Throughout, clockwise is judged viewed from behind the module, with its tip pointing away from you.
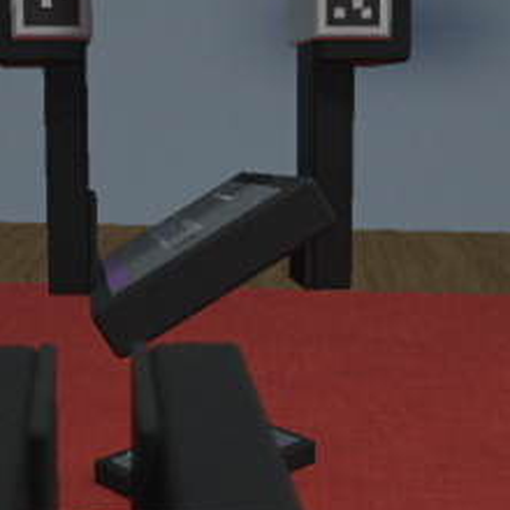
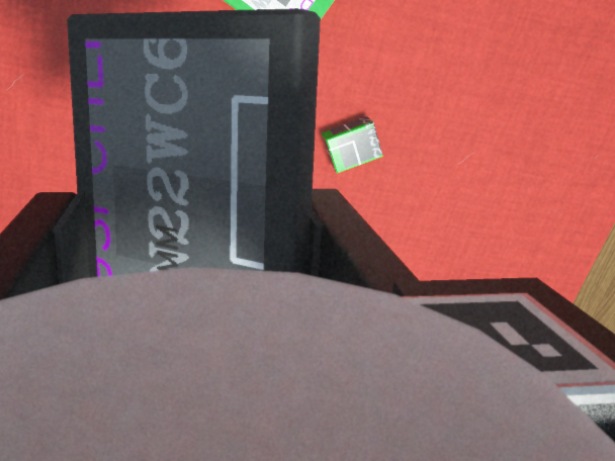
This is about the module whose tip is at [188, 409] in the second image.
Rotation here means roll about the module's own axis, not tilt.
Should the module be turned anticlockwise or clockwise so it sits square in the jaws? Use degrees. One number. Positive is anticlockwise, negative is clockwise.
31
